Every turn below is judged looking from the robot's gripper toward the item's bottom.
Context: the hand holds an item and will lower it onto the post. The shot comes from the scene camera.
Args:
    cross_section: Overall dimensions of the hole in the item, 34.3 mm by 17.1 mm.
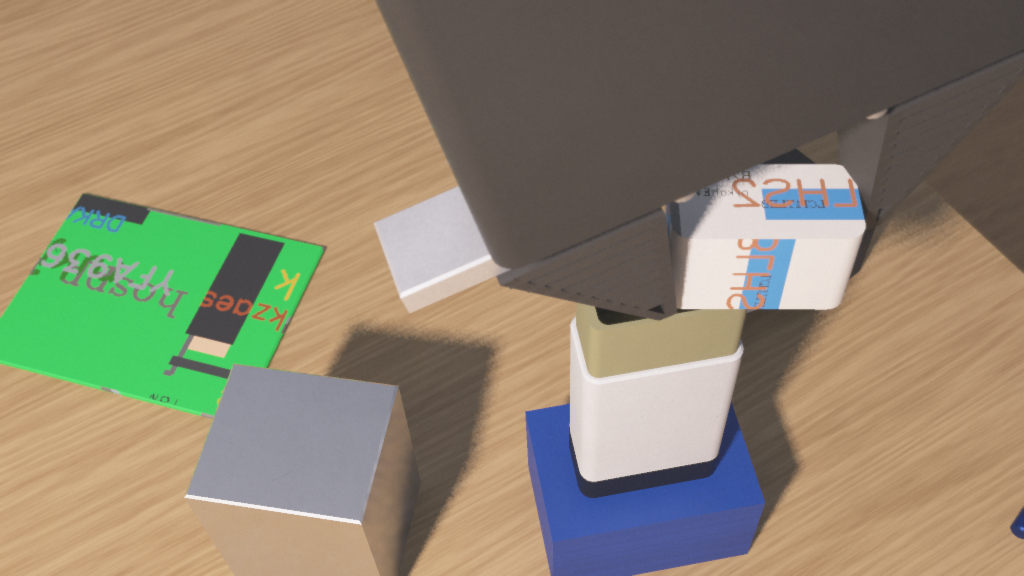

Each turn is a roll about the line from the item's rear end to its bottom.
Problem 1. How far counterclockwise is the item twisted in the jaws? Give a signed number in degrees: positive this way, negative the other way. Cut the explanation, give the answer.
-20
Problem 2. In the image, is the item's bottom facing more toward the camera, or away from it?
Away
